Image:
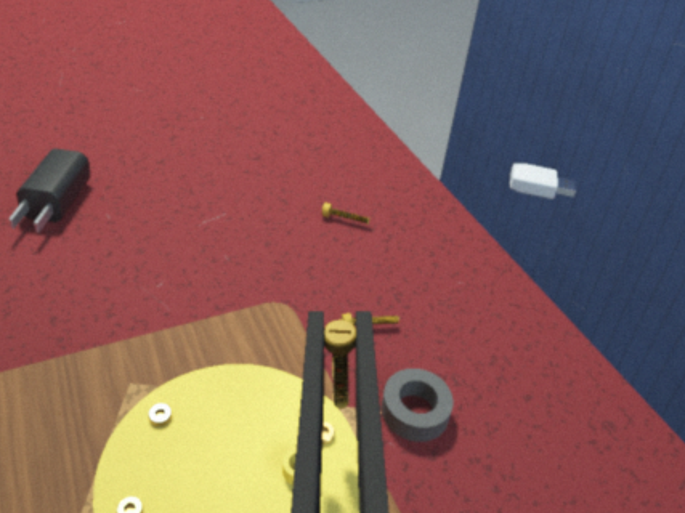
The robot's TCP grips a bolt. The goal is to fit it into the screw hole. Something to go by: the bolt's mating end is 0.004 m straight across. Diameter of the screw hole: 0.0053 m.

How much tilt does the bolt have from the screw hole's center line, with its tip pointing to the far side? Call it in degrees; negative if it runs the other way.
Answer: 1

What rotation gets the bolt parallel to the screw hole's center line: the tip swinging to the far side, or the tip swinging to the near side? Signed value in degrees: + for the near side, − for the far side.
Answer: 1

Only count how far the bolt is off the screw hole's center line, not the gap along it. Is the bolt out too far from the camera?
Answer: Yes

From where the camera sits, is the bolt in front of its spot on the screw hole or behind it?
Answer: behind

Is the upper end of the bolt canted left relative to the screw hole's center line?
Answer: yes

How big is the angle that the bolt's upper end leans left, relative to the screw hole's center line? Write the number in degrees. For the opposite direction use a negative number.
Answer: 6
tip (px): (341, 402)
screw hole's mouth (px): (299, 461)
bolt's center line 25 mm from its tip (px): (339, 335)
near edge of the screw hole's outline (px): (297, 471)
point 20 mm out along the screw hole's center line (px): (304, 411)
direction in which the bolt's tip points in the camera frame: [0.00, 0.82, 0.57]
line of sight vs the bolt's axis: 36°
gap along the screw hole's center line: 10.6 mm
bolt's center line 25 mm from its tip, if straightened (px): (351, 335)
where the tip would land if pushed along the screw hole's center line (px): (337, 428)
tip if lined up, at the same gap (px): (301, 436)
